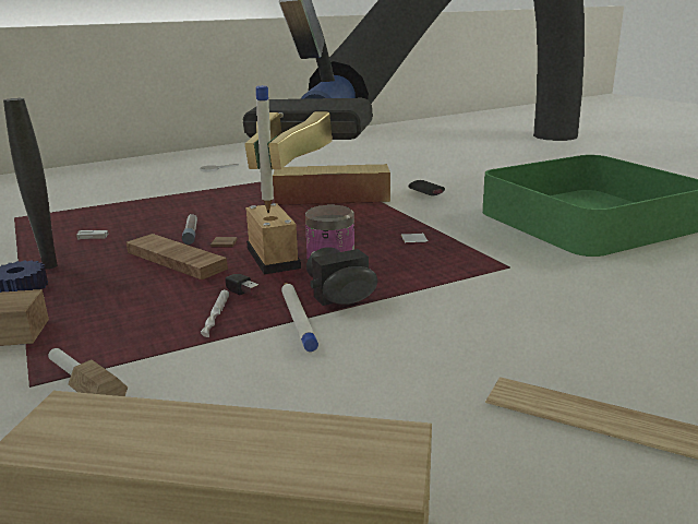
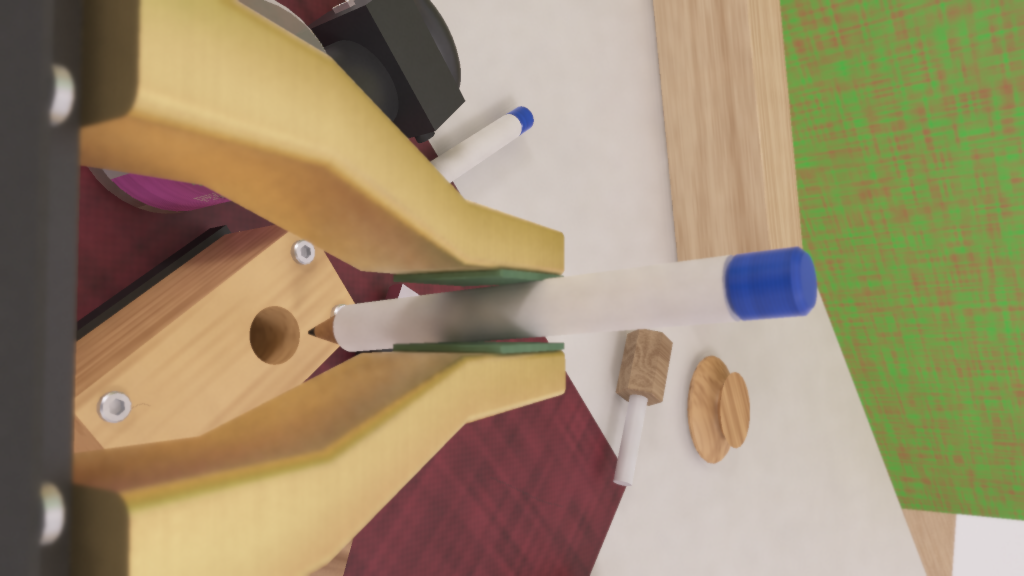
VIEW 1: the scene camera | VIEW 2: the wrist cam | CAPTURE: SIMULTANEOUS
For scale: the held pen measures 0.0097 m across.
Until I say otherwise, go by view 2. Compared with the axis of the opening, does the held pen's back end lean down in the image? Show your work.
Leading end at (309, 332)
50 mm back along its center line: (493, 313)
If it were straight, that would be at (487, 323)
The difference has a component of 10.3 px up in the image
At about 5.67 px/mm, that's 10.3 / 5.67 = 1.8 mm
Its back end leans asin(1.8 / 50) = 2° that way, so its leading end points down in the image
Answer: no
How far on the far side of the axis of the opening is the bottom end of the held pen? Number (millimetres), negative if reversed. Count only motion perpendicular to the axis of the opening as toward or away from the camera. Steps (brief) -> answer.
View 2: leading end at (309, 332), opening at (275, 335)
View 1: leading end at (268, 213), opening at (270, 218)
Let g be the gap along the axis, d the offset away from view 2's camera, and s the offset downward in view 2
s ≈ -0.3 mm
In view 2 it looks 7.1 mm out along the axis: 0.57 g + 0.82 d = 7.1
In view 1 it looks 4.6 mm out along the axis: 0.95 g - 0.29 d + 0.12 s = 4.6
Solving: g = 6.2 mm, d = 4.3 mm
Answer: 4.3
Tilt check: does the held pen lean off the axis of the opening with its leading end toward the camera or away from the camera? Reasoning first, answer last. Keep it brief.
If it were straight, the held pen would be seen about 37° from end-on
It's seen about 39° from end-on
Its back end leans 39 - 37 = 2° away from the camera, so its leading end points toward the camera
Answer: toward
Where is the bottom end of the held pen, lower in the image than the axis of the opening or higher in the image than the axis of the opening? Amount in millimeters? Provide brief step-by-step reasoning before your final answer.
Leading end at (309, 332), opening at (275, 335)
Gap along the axis ≈ 6.1 mm
Pushed straight in, it lands at (292, 333)
Its miss has a component of 1.2 px up in the image
Scale that way ≈ 4.59 px/mm
Offset = 1.2 / 4.59 = 0.3 mm
Answer: higher, 0.3 mm
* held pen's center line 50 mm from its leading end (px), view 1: (265, 155)
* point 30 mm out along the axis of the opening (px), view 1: (268, 184)
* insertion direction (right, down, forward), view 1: [0.02, 0.92, 0.39]
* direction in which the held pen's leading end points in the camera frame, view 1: [-0.01, 0.90, 0.43]
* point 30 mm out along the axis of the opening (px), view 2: (368, 330)
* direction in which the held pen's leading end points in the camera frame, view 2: [-0.81, 0.10, 0.58]
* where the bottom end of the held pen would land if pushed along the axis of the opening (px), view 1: (269, 220)
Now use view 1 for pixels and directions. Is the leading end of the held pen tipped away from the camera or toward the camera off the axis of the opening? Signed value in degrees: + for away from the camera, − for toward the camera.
3
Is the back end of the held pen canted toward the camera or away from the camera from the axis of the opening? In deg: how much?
toward, 3°
